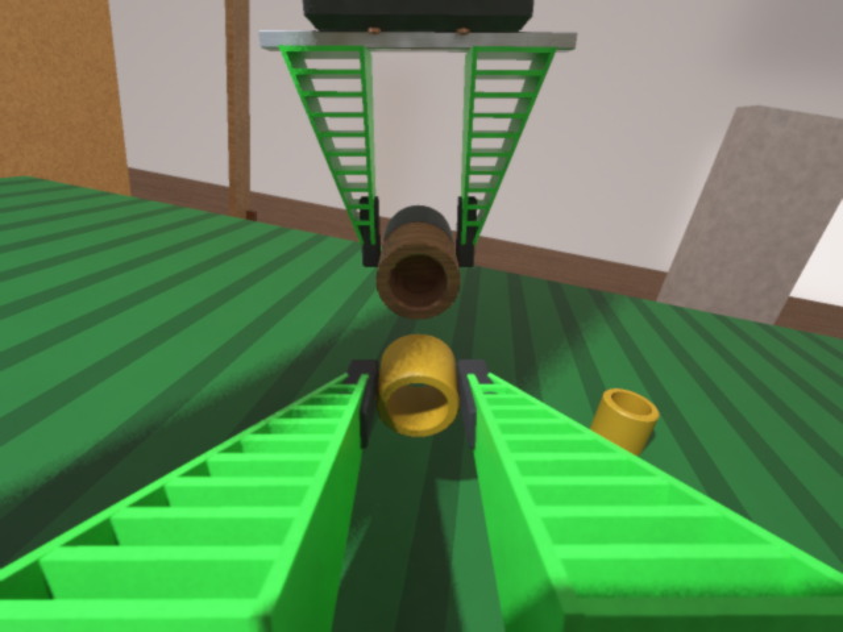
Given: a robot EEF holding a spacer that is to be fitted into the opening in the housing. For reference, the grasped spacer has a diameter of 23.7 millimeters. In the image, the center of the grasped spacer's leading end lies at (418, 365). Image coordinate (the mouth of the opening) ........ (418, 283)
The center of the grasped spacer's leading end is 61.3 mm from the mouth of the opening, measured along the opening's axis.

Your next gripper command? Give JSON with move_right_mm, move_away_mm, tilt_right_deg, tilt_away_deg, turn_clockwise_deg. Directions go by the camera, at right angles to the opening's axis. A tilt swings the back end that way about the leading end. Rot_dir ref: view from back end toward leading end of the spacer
{"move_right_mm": 0.0, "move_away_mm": 0.0, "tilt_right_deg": 0, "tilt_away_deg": 0, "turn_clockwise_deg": 0}
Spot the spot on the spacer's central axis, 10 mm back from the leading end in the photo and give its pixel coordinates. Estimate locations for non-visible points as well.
(418, 385)
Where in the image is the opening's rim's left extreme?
(389, 283)
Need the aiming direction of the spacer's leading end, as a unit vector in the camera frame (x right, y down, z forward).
[0.00, -0.49, 0.87]
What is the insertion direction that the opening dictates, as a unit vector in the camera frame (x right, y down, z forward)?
[-0.01, -0.49, 0.87]
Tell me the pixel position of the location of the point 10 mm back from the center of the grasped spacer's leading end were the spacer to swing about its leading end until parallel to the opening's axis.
(418, 385)
